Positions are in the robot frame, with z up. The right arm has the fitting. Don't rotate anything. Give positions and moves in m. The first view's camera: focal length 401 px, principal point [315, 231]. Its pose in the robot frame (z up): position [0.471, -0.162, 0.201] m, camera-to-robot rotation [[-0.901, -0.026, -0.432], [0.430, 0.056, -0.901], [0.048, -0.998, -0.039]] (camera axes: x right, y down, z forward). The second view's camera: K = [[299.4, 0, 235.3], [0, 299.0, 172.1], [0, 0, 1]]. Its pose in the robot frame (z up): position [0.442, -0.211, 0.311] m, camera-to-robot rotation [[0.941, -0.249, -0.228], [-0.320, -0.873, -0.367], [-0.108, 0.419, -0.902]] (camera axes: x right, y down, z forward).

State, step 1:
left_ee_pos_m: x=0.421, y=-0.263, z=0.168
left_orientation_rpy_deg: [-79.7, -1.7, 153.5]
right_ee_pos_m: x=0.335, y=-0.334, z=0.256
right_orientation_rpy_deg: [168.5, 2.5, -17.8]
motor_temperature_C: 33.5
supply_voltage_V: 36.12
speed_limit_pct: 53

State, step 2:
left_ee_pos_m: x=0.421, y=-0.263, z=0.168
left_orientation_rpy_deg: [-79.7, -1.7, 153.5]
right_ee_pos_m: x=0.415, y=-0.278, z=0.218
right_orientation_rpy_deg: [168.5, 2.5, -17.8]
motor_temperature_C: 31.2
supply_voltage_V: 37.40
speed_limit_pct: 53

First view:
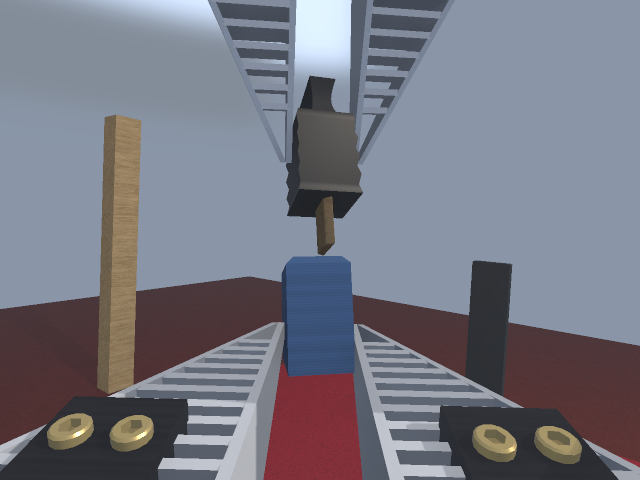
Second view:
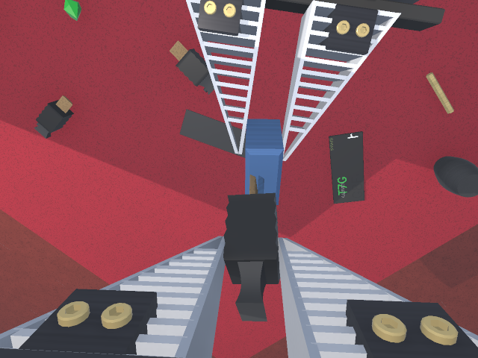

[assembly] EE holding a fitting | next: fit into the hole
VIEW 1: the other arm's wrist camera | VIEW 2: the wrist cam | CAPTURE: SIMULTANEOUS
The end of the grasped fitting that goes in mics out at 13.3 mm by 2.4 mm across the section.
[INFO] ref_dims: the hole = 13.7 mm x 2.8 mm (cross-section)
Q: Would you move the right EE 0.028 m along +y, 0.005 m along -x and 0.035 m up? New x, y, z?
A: x=0.410, y=-0.250, z=0.253

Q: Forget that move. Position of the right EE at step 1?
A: x=0.335, y=-0.334, z=0.256

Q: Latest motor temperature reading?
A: 31.2 C
